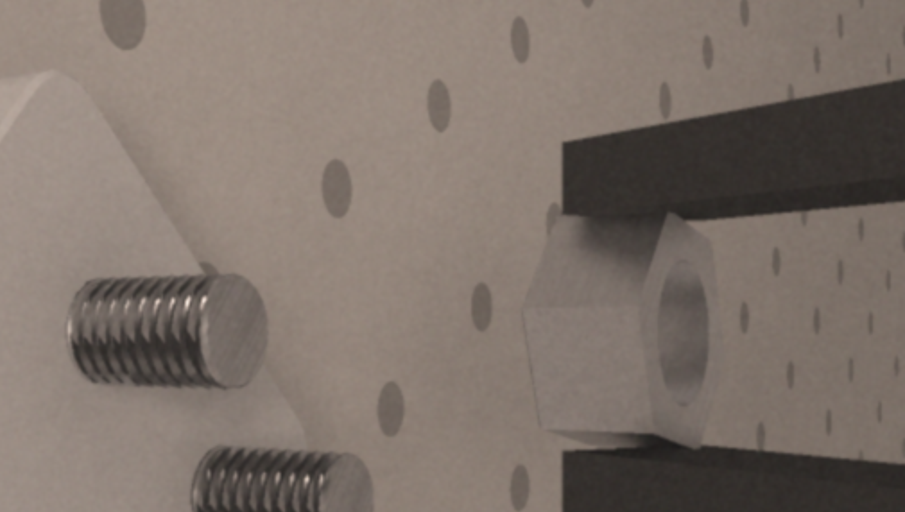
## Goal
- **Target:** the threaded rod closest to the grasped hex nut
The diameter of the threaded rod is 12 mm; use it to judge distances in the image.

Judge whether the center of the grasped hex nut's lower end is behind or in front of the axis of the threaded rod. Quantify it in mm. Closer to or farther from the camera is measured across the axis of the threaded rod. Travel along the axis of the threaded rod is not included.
9 mm behind

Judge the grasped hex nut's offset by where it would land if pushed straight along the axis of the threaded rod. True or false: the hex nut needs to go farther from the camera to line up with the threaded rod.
False

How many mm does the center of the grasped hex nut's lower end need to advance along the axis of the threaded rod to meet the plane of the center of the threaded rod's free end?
31 mm

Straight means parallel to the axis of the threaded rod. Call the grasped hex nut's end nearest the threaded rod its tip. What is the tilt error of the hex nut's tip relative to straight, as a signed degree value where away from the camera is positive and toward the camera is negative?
+2°

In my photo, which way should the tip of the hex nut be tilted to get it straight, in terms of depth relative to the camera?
Toward the camera

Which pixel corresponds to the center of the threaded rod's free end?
[238, 331]

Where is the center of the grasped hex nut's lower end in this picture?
[571, 333]

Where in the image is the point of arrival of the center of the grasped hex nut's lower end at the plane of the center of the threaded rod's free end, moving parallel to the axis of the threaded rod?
[285, 333]

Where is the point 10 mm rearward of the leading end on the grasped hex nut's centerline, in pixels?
[682, 333]

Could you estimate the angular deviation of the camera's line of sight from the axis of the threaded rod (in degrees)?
56

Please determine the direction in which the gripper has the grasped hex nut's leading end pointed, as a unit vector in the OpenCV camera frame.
[-0.76, 0.01, 0.65]
